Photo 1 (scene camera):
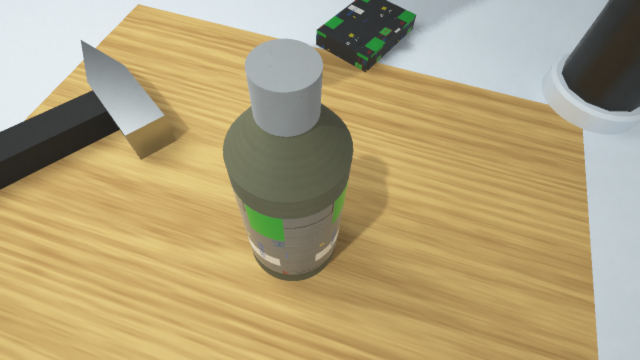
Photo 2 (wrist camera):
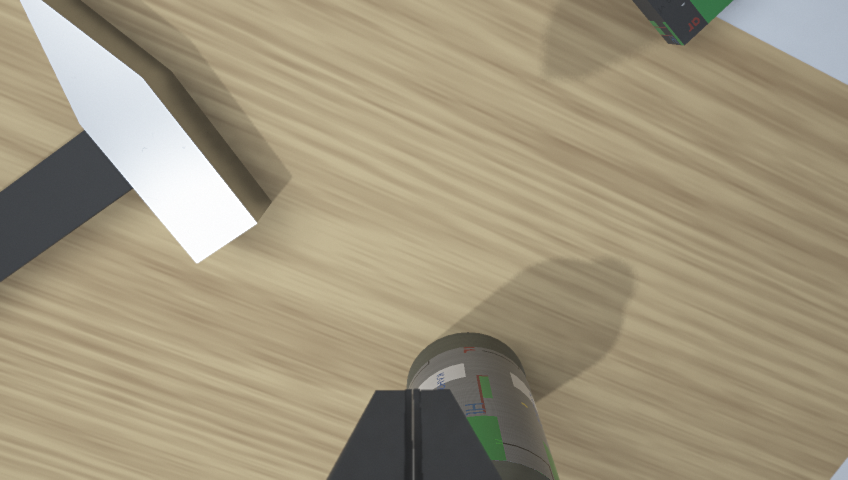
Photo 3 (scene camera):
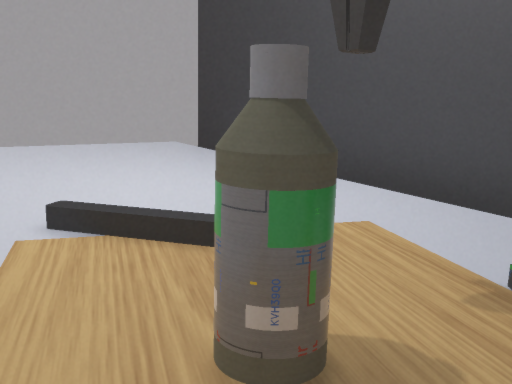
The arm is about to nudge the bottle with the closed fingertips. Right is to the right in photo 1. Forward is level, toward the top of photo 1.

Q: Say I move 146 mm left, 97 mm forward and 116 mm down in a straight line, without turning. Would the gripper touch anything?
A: No
